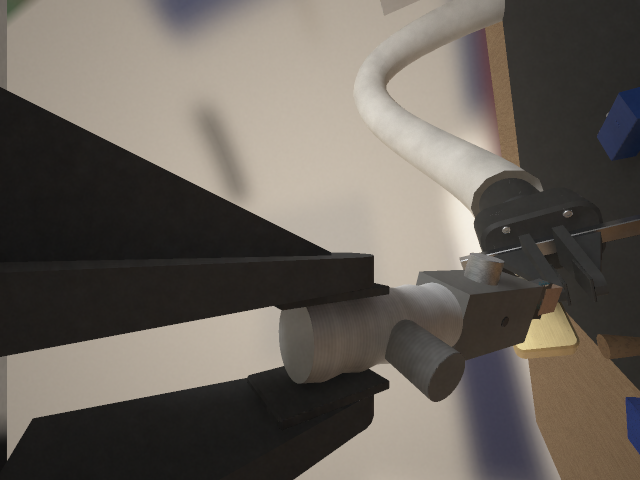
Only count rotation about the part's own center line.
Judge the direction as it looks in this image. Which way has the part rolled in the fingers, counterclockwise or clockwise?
Clockwise
